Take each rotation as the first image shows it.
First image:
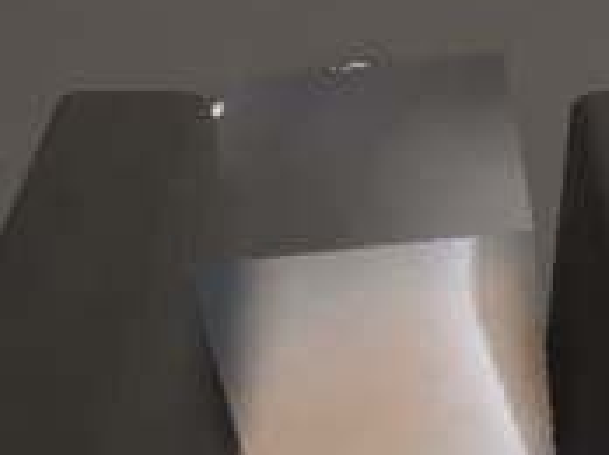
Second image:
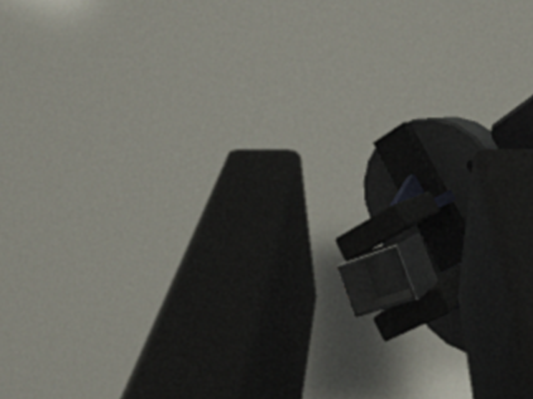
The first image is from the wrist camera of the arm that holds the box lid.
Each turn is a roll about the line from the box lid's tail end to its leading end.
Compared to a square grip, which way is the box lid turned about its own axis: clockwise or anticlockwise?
anticlockwise

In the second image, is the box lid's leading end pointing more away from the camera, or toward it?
toward

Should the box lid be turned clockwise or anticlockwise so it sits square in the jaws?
clockwise
